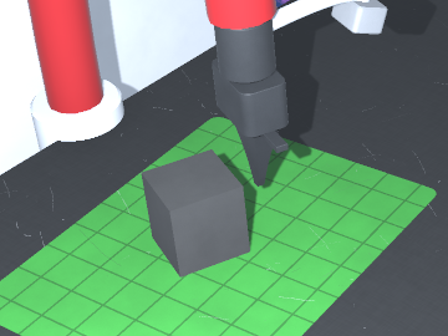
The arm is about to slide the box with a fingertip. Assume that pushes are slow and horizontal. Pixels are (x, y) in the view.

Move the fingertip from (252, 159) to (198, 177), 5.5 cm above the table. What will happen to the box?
It slides, and turns counterclockwise by about 10° (seen from above).
